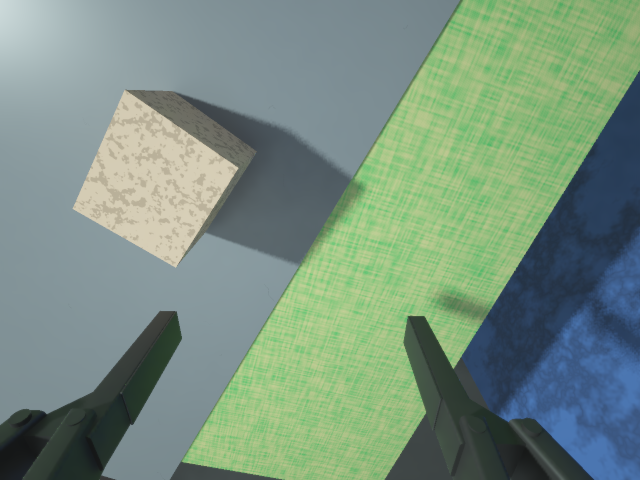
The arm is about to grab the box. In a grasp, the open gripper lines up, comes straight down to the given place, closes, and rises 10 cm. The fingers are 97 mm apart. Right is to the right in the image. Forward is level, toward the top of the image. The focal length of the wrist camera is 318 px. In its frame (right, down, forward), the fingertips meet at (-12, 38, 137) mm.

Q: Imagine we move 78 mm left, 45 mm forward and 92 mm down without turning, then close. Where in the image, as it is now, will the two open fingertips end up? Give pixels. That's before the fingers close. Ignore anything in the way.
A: (103, 172) and (256, 176)

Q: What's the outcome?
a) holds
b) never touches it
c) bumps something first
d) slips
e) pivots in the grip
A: a

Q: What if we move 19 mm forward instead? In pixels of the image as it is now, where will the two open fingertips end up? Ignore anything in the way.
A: (171, 287) and (410, 292)

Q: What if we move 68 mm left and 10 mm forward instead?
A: (12, 304) and (245, 309)

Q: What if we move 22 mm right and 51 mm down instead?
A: (253, 266) and (421, 269)

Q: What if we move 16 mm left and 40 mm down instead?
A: (179, 276) and (357, 280)
